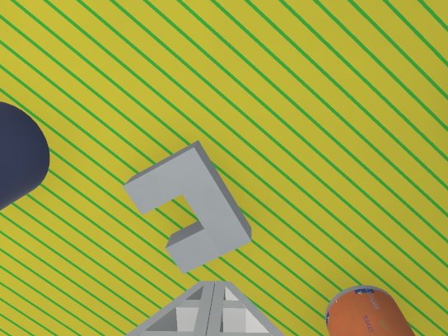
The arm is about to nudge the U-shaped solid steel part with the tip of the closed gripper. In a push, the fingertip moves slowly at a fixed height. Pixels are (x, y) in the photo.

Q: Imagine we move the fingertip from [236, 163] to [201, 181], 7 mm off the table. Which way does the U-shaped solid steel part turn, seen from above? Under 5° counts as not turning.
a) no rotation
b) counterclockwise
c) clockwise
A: b
